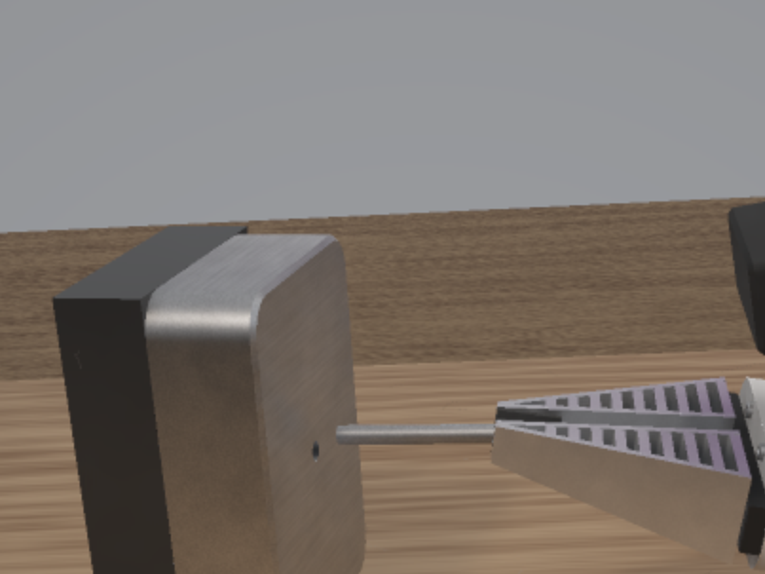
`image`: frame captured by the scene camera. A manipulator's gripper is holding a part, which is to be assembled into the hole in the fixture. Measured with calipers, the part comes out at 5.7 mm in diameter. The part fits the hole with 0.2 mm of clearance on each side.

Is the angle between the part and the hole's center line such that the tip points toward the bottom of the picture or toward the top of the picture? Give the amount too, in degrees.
down, 2.3 degrees
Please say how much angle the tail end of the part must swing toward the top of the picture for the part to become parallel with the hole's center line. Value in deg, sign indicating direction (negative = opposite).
-2.3
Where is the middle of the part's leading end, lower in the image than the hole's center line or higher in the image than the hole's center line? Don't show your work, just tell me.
higher
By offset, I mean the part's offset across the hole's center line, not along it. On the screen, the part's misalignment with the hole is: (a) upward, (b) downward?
(a) upward
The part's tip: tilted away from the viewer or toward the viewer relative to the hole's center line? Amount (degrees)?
away, 1.9 degrees
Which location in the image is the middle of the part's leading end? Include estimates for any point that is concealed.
x=339, y=435
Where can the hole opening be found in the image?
x=315, y=451
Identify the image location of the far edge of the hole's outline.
x=319, y=451
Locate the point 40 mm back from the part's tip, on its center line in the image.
x=470, y=434
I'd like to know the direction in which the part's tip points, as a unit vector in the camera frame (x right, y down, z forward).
[-0.96, -0.03, 0.28]
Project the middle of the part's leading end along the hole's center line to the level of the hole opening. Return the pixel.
x=317, y=434
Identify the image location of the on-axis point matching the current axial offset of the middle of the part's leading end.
x=338, y=451
